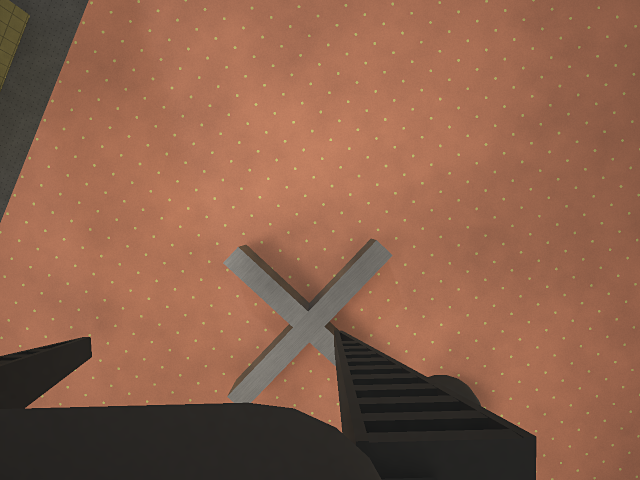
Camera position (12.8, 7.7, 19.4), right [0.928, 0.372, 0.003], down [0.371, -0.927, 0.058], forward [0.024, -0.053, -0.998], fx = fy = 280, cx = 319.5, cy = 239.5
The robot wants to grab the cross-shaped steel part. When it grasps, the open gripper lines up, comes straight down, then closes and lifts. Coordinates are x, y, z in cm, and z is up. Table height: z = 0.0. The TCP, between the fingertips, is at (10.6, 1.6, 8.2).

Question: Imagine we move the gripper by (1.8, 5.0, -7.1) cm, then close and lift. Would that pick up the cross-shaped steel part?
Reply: No.

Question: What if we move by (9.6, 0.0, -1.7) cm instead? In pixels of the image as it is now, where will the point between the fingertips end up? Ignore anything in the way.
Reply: (415, 401)

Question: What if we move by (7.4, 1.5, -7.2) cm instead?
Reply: (365, 317)

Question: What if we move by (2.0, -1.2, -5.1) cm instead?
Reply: (268, 337)

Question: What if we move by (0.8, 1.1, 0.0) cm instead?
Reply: (239, 325)

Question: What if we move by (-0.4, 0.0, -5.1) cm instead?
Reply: (239, 304)

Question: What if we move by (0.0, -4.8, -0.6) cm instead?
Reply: (178, 438)
